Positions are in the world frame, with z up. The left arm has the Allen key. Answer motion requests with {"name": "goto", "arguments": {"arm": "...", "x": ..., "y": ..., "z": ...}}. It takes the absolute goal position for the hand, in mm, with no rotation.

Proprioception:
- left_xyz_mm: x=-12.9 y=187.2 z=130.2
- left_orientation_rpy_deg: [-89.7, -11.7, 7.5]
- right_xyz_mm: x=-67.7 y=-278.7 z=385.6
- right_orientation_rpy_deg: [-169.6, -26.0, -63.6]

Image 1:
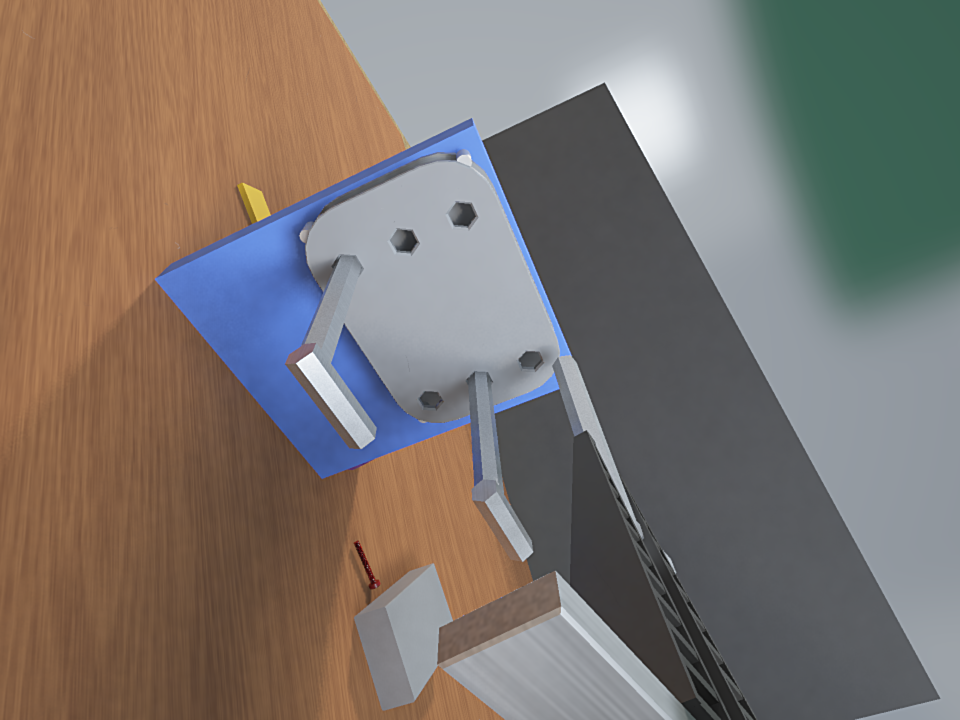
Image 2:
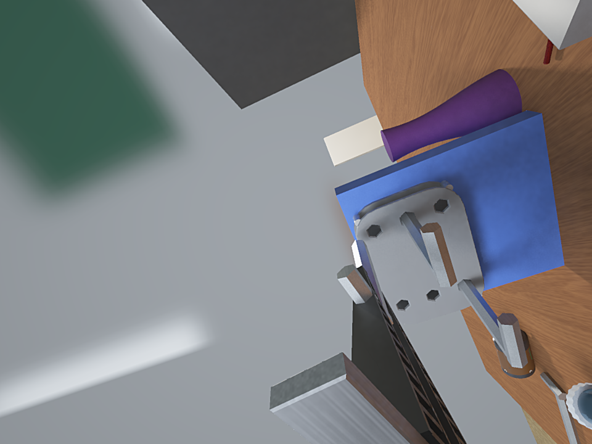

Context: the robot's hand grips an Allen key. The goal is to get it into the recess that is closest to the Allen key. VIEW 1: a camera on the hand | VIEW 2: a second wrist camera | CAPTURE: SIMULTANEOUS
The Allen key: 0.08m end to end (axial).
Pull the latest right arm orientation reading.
[-169.6, -26.0, -63.6]
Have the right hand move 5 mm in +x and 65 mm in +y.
{"name": "goto", "arguments": {"arm": "right", "x": -62.7, "y": -213.7, "z": 385.6}}
